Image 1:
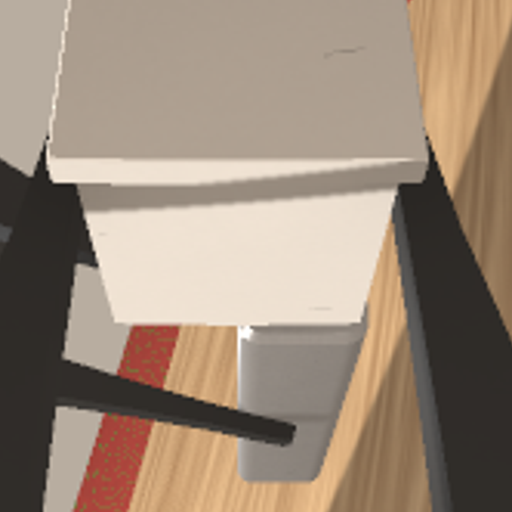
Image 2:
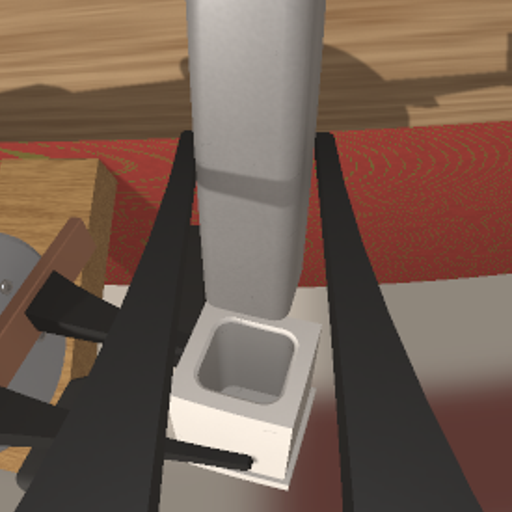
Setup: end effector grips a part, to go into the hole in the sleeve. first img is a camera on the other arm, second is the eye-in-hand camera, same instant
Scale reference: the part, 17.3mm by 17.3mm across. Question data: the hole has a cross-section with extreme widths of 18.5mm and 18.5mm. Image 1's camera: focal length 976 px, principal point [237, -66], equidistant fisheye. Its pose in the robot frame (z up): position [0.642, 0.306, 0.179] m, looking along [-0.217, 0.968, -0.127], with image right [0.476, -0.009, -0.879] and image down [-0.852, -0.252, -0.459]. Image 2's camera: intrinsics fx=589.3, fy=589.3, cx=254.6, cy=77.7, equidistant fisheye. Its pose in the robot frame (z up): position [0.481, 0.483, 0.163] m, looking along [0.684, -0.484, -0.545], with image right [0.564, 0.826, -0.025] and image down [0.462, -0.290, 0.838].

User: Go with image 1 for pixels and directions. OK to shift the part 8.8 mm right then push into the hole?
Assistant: No. That move goes the wrong way. Shift the part 8.8 mm left. Then push it straight in.

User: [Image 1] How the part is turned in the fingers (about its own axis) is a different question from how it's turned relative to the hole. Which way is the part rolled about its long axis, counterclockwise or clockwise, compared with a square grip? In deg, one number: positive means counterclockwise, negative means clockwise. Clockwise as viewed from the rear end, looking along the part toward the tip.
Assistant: -15

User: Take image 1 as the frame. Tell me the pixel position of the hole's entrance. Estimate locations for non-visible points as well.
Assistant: [237, 218]

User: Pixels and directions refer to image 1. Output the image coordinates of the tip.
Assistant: [303, 281]

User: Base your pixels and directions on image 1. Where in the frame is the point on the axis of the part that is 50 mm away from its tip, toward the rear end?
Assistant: [286, 394]

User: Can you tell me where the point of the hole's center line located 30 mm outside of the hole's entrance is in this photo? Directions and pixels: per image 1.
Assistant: [237, 313]

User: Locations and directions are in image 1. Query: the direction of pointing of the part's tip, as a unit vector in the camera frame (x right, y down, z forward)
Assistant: [0.00, -0.70, -0.71]

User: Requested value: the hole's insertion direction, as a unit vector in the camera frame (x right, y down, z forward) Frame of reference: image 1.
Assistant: [0.00, -0.70, -0.71]

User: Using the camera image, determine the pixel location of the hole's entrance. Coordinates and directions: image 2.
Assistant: [246, 359]

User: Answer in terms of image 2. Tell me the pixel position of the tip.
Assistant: [255, 284]

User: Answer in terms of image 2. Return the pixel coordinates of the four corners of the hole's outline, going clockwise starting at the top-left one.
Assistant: [220, 316], [298, 335], [276, 405], [192, 382]

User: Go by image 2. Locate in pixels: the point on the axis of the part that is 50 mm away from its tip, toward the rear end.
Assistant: [258, 80]

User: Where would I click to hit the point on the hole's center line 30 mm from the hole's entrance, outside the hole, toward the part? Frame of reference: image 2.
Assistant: [246, 277]

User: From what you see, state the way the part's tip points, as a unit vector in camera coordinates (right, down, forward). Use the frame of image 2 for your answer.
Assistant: [-0.01, 0.84, 0.54]

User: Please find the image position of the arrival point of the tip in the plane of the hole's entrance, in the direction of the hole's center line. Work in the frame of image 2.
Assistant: [254, 327]

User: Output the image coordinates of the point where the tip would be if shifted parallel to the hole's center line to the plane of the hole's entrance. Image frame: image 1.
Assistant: [310, 224]
